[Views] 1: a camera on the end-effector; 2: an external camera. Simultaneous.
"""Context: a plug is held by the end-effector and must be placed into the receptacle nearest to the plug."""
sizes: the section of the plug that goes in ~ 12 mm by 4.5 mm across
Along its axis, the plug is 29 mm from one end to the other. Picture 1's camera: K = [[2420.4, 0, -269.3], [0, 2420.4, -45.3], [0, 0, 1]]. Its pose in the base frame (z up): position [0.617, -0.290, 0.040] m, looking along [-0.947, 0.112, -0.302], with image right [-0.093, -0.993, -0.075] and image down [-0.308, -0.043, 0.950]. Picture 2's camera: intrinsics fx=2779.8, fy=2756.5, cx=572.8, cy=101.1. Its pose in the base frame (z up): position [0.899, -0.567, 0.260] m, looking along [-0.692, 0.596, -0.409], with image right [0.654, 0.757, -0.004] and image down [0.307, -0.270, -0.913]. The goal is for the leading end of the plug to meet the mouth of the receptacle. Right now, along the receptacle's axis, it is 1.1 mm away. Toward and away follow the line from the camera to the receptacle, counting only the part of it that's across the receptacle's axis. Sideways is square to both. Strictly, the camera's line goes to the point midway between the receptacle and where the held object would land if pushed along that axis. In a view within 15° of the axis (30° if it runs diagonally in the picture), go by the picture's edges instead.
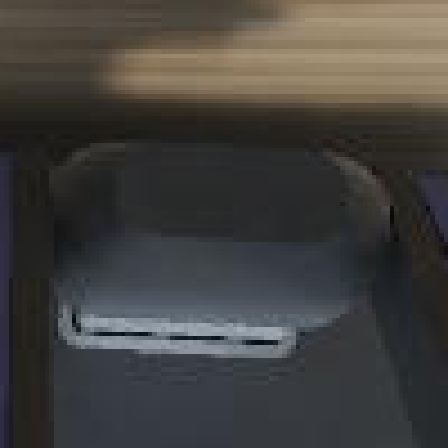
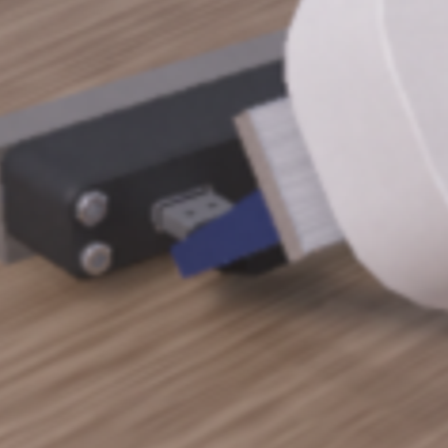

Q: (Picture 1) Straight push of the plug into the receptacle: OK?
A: Yes. It's lined up and straight, so push it straight in.
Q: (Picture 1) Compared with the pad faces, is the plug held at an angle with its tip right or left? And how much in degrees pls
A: 0°
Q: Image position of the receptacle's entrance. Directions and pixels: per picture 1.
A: (177, 299)
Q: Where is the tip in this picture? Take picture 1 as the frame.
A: (180, 297)
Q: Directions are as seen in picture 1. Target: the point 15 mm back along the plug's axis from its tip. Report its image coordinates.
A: (204, 249)
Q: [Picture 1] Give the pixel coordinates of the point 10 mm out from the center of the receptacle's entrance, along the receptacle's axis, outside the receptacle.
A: (191, 268)
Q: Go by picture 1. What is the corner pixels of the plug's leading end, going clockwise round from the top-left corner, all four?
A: (80, 254), (283, 266), (282, 341), (78, 328)
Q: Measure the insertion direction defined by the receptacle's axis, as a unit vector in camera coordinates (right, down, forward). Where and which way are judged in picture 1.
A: [0.09, 0.31, 0.95]
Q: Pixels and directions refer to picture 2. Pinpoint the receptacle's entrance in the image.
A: (183, 208)
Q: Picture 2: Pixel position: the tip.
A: (186, 209)
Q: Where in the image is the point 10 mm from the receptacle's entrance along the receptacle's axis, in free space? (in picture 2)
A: (212, 225)
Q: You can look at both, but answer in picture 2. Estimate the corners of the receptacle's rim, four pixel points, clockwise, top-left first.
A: (156, 206), (209, 188), (210, 210), (158, 228)
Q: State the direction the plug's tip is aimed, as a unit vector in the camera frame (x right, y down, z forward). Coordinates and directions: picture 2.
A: [-0.65, -0.31, 0.69]
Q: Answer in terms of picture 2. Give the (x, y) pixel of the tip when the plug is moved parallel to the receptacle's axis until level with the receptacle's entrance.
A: (183, 208)
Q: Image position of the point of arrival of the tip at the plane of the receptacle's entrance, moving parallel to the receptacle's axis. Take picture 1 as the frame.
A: (179, 300)
